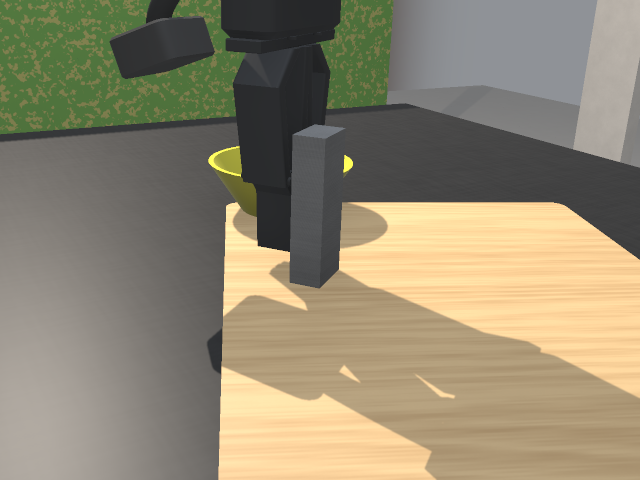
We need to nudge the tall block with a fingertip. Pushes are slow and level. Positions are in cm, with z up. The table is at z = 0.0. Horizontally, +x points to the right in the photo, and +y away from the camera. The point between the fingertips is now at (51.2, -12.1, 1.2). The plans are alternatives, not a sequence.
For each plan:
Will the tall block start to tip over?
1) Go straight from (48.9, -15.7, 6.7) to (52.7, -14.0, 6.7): Yes.
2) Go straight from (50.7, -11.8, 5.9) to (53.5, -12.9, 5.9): Yes.
